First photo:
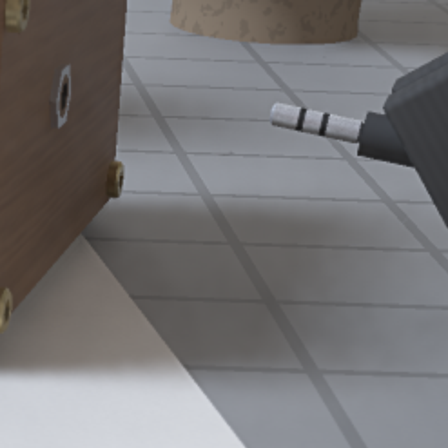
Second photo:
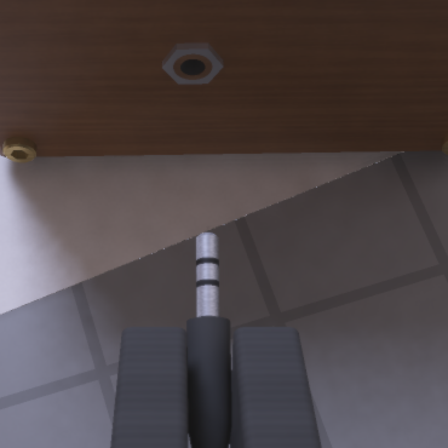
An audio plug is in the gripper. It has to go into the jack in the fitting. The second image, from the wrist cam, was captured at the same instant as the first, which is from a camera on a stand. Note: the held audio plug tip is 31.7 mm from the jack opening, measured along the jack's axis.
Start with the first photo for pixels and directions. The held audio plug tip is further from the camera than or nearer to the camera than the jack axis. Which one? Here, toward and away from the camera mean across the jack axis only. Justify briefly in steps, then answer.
The first photo: tip at [271, 113], jack at [64, 96]
The second photo: tip at [207, 235], jack at [192, 67]
Let g be the gap along the axis, d the offset away from the first photo's camera, and s the offset downward in the first photo
s ≈ -0.5 mm
In the first photo it looks 31.5 mm out along the axis: 0.98 g + 0.19 d = 31.5
In the second photo it looks 2.1 mm across the axis (right is positive): 0.98 d - 0.19 s = 2.1
Solving: g = 31.7 mm, d = 2.0 mm
Final answer: Further
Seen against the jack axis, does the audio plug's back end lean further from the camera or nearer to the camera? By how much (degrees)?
Further, 1°
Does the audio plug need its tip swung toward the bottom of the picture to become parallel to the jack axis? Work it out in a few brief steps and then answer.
Tip at [271, 113]
10 mm back along its center line: [336, 127]
If it were straight, that would be at [337, 119]
The difference has a component of 7.8 px toward the bottom of the picture
At about 6.72 px/mm, that's 7.8 / 6.72 = 1.2 mm
Its back end leans asin(1.2 / 10) = 7° that way, so its tip points toward the top of the picture
Final answer: Yes
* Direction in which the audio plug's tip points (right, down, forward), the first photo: [-0.95, -0.24, 0.19]
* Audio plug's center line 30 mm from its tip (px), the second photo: [209, 425]
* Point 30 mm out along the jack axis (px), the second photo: [193, 225]
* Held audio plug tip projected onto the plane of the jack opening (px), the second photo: [205, 66]
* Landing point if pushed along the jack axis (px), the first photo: [66, 93]
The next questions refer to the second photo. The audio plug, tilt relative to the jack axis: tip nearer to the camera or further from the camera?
Nearer
